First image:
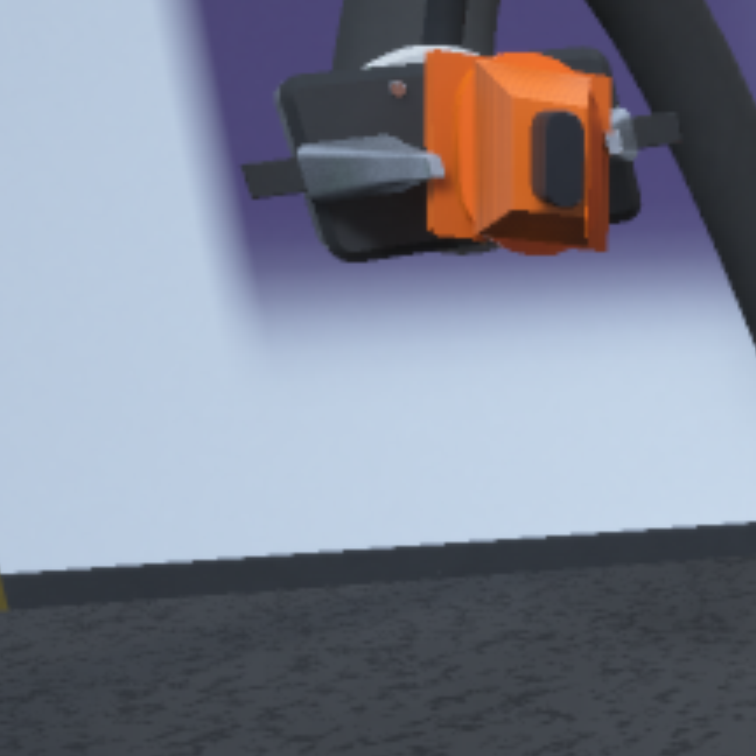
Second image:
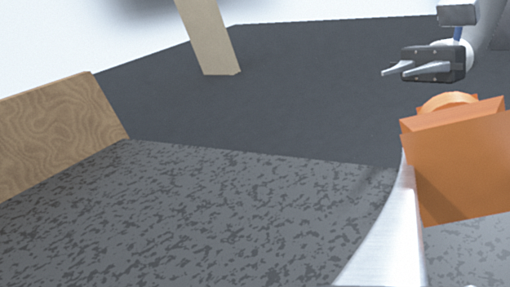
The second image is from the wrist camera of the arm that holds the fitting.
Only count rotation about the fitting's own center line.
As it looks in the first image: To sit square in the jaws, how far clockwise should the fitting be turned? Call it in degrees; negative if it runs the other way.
-15
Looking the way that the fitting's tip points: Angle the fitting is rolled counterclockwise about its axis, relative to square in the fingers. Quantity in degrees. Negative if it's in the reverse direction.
15
